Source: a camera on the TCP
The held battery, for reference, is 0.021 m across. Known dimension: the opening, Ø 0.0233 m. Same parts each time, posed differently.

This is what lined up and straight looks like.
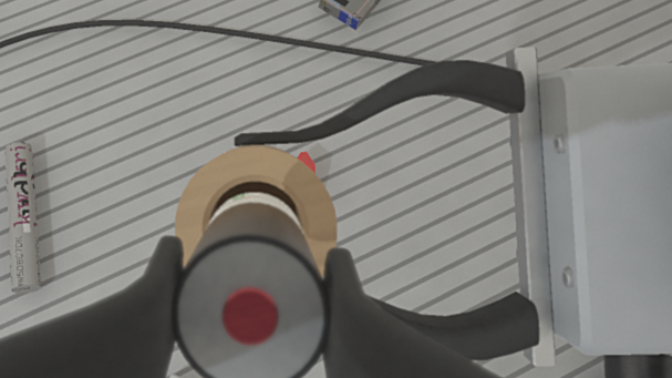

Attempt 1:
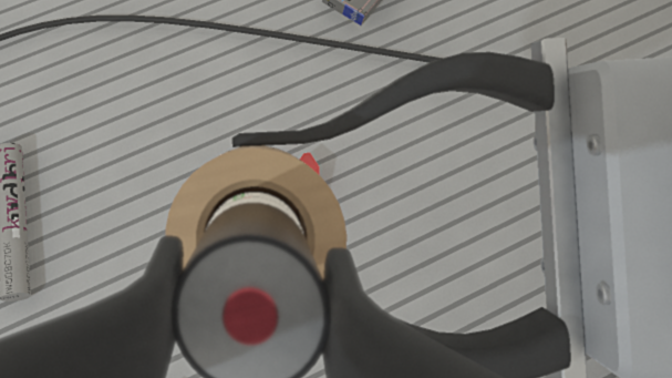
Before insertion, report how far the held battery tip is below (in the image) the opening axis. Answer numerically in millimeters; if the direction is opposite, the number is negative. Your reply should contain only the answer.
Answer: 0.1
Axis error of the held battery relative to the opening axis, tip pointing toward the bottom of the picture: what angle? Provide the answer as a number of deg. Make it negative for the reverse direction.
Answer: 0
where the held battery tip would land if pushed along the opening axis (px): [254, 239]

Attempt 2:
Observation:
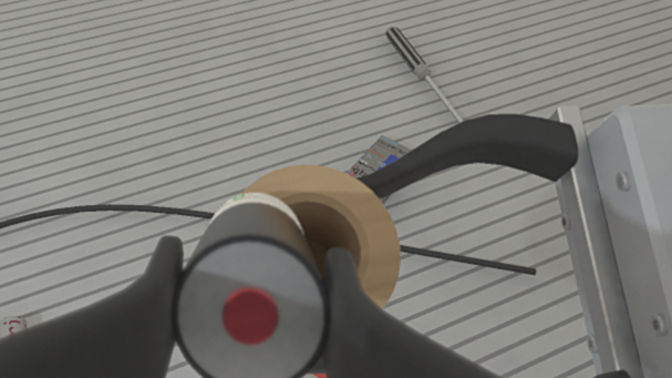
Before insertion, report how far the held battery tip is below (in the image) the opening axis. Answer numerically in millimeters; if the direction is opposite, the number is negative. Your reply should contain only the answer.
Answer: -1.0
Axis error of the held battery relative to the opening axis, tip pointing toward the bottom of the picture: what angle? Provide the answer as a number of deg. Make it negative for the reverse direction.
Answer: -22
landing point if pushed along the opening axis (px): [254, 245]

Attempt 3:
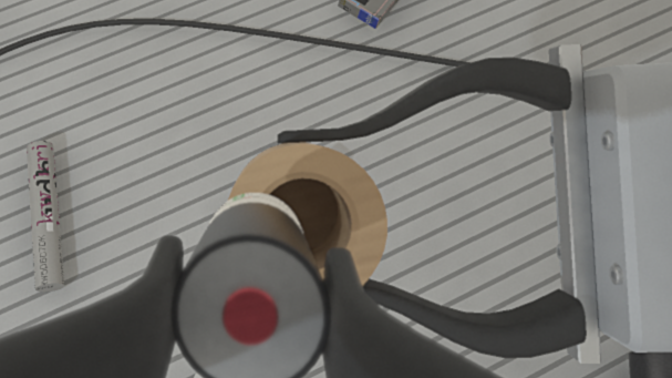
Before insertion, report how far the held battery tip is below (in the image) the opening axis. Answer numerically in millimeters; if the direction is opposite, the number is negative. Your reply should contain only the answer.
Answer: 0.7
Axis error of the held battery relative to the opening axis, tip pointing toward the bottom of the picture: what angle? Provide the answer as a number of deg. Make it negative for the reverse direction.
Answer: 0
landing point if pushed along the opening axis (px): [255, 228]

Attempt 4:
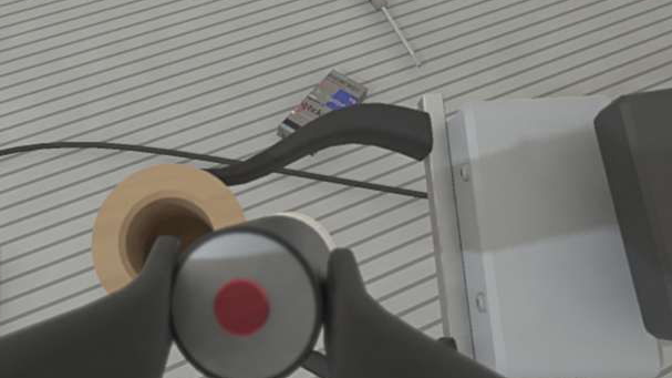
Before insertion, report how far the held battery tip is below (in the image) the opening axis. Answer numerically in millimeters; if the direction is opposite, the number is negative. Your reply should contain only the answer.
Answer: 6.8
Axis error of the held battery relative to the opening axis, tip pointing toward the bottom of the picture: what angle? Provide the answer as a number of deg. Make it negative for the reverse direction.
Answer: -10
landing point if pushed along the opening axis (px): [284, 268]

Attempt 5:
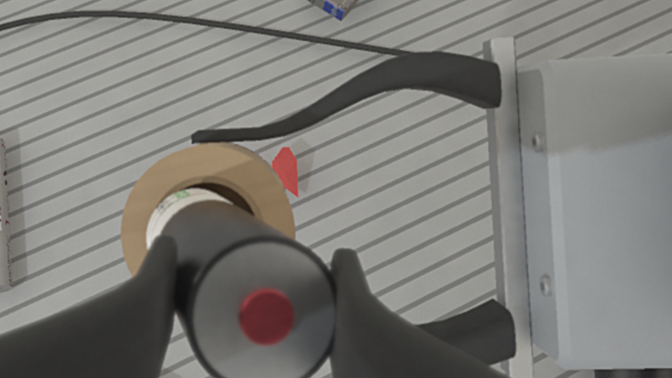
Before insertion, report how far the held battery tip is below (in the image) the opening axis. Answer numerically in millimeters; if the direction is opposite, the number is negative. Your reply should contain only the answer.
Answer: -0.3
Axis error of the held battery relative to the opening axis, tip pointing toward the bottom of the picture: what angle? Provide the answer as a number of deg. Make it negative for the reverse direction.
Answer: 0
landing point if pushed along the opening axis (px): [196, 232]
